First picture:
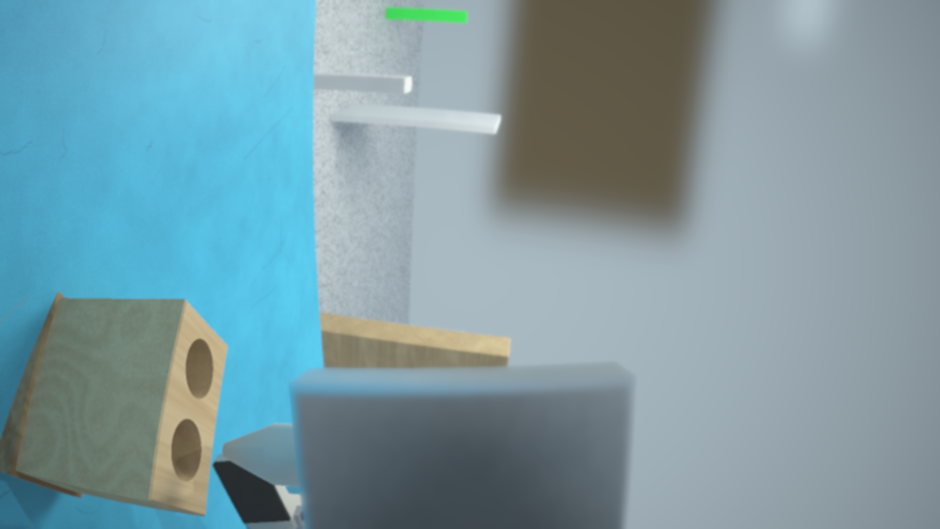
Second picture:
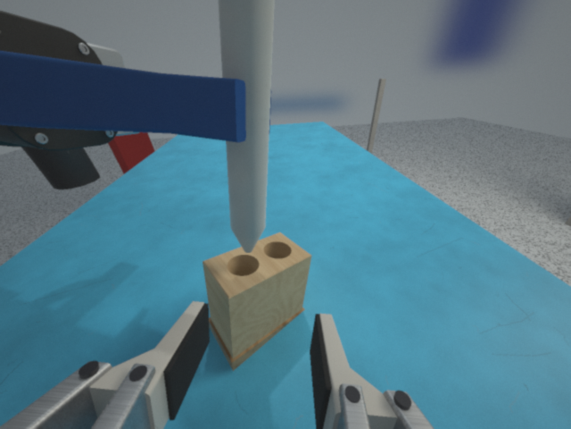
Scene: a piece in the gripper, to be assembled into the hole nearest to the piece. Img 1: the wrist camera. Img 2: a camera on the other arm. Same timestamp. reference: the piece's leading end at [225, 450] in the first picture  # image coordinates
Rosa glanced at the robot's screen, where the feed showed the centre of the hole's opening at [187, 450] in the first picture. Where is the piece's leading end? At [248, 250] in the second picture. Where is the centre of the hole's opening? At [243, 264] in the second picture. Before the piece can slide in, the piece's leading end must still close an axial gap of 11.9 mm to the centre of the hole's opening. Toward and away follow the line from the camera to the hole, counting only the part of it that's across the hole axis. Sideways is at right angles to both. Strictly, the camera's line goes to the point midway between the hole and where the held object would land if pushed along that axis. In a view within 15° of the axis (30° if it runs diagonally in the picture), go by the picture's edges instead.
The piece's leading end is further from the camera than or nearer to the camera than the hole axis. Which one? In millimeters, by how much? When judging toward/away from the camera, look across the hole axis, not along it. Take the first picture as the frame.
3.2 mm further

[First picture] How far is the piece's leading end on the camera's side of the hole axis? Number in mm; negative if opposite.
-3.2

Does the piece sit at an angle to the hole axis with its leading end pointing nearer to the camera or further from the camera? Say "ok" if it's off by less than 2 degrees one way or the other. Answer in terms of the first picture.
ok

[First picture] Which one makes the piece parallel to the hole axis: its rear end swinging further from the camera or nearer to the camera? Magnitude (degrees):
0 degrees

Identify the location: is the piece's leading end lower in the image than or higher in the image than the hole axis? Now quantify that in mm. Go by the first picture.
1.2 mm higher
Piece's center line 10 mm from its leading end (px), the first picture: [255, 452]
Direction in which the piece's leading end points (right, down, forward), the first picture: [-1.00, 0.02, -0.02]
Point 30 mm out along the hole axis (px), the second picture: [242, 222]
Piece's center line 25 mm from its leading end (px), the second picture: [248, 212]
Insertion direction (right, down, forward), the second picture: [-0.08, 0.87, 0.48]
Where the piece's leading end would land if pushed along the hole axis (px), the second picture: [248, 266]
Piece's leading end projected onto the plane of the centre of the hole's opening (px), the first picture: [192, 446]
